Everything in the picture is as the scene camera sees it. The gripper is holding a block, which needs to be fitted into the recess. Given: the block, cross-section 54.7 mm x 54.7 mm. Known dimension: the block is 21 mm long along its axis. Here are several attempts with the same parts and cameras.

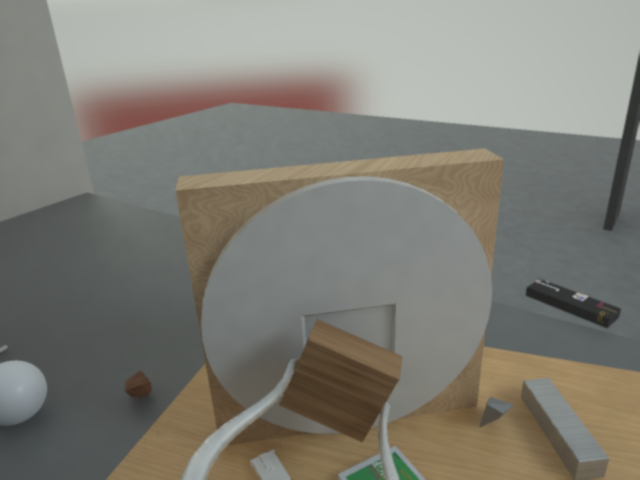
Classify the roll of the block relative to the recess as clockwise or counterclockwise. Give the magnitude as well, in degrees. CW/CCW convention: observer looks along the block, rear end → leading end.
Clockwise, 23 degrees

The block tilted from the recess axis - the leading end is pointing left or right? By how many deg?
Right, 21 degrees

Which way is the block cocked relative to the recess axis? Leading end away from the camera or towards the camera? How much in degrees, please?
Away, 6 degrees

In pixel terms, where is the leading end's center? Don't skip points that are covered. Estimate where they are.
[342, 370]

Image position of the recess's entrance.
[350, 349]

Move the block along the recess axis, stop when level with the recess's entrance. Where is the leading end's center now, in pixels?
[337, 351]

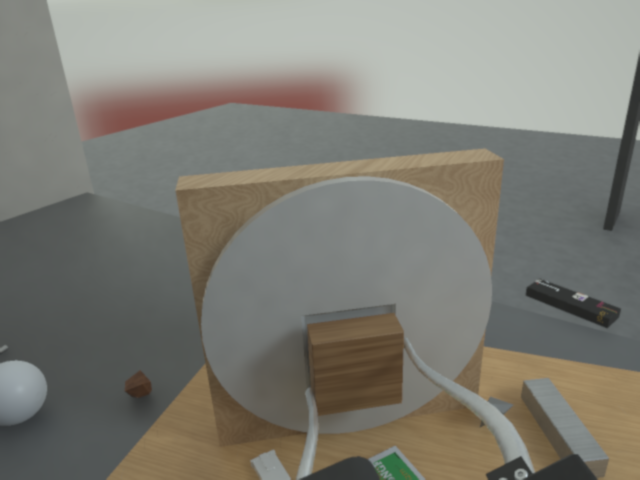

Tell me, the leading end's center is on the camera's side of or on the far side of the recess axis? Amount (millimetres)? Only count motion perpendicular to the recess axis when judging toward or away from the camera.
Camera's side, 0.1 mm

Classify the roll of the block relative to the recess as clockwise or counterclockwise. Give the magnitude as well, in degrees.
0 degrees

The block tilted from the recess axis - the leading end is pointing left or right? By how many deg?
0 degrees

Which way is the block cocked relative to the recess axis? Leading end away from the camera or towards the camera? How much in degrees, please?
0 degrees

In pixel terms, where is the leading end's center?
[351, 353]

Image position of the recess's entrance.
[350, 349]

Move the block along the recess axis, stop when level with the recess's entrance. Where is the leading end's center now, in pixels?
[350, 348]

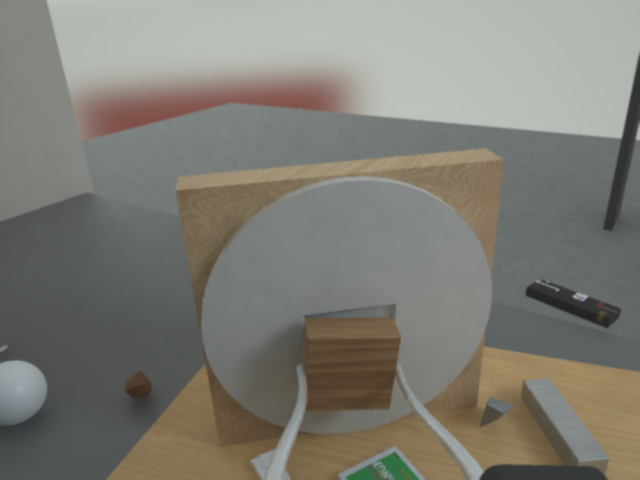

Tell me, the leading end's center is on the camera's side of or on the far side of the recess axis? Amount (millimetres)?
Camera's side, 2.1 mm

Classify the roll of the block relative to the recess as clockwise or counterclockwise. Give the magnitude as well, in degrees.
Clockwise, 7 degrees

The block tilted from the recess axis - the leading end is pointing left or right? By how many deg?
Right, 2 degrees

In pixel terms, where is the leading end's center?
[345, 353]

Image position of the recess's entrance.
[350, 349]

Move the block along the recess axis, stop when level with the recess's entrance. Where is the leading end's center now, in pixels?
[343, 348]

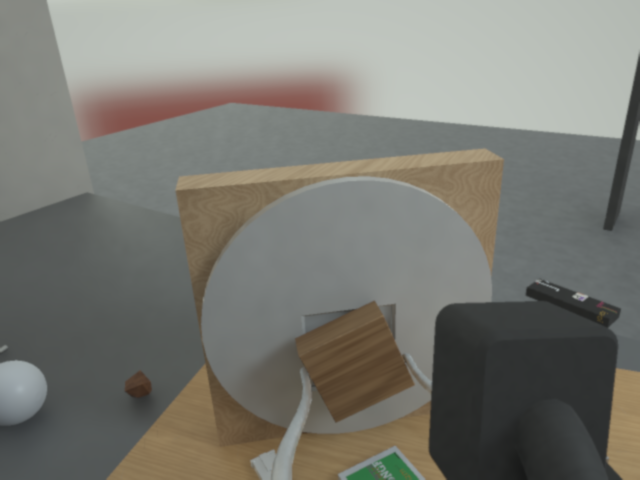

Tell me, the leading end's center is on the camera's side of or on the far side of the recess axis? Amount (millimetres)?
Camera's side, 0.3 mm

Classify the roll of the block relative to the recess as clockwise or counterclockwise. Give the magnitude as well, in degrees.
Counterclockwise, 21 degrees

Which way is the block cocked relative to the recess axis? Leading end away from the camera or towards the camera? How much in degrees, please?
Away, 6 degrees

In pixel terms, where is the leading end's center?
[351, 352]

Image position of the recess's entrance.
[350, 349]

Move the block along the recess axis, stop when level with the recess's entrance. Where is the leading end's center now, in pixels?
[350, 348]

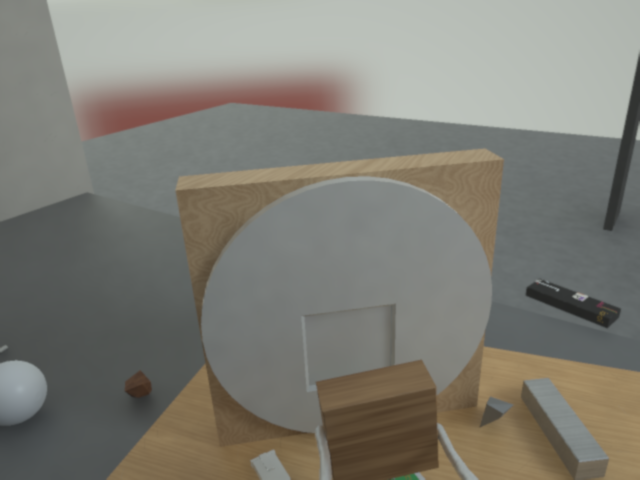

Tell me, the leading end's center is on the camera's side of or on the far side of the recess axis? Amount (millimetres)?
Camera's side, 9.4 mm

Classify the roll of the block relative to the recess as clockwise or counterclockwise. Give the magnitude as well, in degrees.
Counterclockwise, 5 degrees

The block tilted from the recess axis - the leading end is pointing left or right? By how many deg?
0 degrees

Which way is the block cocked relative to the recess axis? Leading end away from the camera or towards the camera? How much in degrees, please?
0 degrees

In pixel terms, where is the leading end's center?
[373, 410]

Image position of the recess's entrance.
[350, 349]

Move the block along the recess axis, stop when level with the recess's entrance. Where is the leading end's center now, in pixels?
[347, 337]
